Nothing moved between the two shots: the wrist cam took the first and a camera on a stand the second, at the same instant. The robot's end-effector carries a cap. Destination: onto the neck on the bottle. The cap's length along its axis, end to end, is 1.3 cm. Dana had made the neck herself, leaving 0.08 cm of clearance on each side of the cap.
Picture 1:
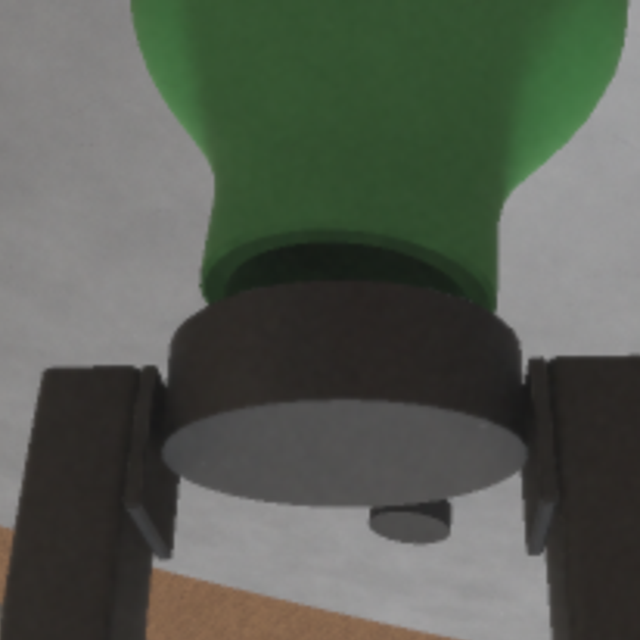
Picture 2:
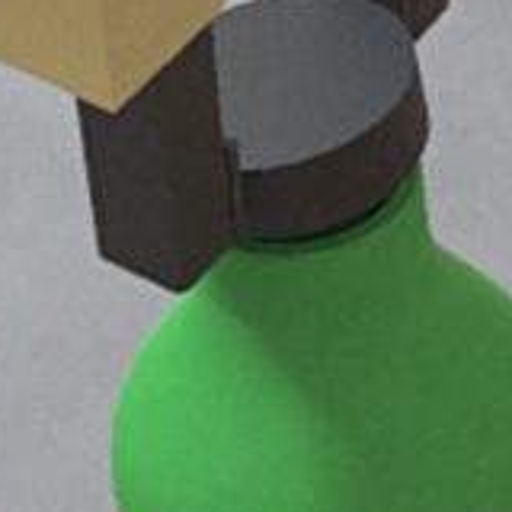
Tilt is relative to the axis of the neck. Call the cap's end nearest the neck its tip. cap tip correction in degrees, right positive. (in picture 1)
4.6
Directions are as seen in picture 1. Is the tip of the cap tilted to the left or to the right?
The tip is tilted to the left.
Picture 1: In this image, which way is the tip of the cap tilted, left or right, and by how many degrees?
Left, 4.6 degrees
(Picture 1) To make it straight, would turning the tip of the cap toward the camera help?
No
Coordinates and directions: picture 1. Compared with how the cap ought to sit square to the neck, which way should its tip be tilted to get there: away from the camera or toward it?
Away from the camera
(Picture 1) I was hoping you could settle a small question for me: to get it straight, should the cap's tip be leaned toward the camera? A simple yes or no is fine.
No
